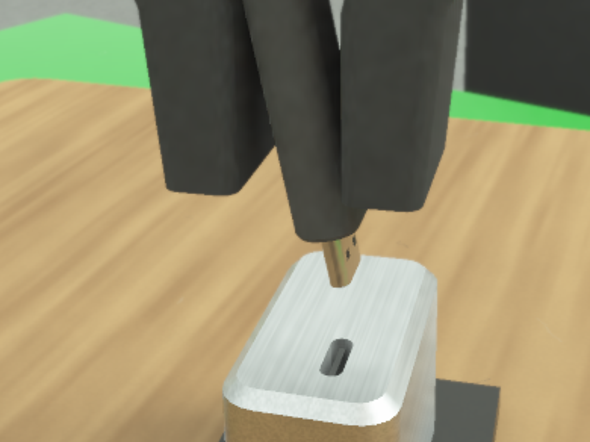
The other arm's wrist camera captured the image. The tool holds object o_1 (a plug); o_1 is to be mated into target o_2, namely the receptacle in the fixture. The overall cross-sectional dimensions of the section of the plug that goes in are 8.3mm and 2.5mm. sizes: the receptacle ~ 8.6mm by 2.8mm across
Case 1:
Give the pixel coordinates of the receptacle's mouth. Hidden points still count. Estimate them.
[336, 356]
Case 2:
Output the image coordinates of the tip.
[346, 273]
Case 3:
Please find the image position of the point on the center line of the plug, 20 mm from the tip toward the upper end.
[312, 116]
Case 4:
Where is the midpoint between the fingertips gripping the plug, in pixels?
[309, 165]
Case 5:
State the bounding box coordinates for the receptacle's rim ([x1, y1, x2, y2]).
[319, 338, 353, 376]
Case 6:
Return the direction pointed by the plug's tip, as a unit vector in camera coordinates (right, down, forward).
[0.23, 0.94, 0.27]
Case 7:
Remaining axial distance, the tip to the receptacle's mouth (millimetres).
10 mm
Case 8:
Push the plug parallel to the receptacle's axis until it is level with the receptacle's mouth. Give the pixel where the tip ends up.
[347, 344]
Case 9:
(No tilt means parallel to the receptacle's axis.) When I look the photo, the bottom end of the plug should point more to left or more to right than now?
left
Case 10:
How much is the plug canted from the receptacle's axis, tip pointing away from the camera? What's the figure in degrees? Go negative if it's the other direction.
-2
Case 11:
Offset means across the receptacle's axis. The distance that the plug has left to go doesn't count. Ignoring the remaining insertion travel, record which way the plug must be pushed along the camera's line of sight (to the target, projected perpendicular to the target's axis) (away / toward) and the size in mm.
Toward, 3 mm
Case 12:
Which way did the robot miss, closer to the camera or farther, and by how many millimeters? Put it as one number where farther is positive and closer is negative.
+3 mm
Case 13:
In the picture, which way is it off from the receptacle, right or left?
right
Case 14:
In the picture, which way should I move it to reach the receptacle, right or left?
left
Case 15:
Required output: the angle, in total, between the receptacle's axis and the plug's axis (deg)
11
